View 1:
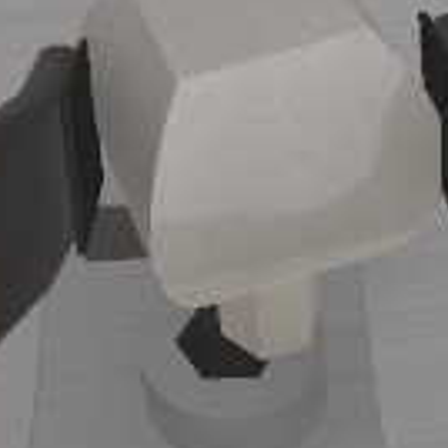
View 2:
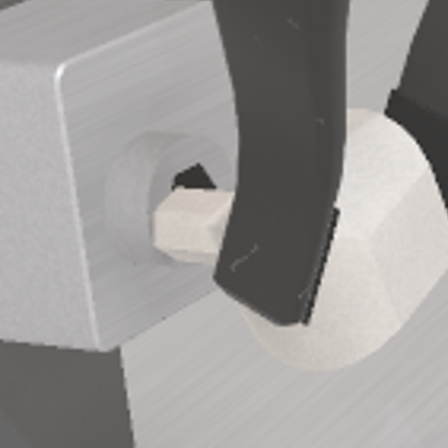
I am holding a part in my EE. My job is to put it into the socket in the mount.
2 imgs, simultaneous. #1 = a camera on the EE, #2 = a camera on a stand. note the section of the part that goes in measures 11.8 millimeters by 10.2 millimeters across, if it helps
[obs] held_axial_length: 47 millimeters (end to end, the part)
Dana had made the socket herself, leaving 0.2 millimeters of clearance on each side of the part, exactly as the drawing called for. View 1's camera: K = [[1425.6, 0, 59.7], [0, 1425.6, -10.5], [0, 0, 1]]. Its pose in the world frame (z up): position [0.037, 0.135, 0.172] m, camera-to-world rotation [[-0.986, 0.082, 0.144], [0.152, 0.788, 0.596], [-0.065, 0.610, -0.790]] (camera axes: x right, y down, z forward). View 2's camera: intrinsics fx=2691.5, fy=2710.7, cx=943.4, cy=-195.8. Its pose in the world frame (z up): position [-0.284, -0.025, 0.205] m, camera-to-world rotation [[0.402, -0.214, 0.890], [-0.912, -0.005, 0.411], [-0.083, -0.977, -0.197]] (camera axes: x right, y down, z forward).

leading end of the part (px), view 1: (270, 321)
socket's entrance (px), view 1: (229, 338)
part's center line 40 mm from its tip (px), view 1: (246, 57)
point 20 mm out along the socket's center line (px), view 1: (214, 218)
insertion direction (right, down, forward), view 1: [0.15, 0.79, 0.60]
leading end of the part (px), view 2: (175, 223)
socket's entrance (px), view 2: (191, 201)
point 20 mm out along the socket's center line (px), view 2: (290, 209)
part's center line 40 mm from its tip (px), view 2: (377, 242)
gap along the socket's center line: 0.1 mm
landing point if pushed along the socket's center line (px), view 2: (174, 223)
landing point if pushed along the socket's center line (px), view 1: (270, 322)
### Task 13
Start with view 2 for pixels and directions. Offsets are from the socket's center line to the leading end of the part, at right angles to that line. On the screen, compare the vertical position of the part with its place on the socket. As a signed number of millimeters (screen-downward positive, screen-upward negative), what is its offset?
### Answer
+3.9 mm
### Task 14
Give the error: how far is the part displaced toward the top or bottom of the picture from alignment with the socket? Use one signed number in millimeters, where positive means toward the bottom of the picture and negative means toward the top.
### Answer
+3.9 mm
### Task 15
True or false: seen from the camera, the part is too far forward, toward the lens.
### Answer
True
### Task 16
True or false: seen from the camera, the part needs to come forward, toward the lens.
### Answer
False
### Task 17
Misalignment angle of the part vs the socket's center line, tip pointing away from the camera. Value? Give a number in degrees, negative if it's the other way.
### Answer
0
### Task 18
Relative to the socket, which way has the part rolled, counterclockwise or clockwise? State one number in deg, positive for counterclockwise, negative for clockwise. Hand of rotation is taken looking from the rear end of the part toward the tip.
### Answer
+18
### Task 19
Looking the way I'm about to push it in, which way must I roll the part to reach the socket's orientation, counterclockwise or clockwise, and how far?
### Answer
Clockwise, 18°.
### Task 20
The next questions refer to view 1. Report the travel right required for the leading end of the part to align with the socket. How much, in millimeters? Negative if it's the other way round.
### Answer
-4.9
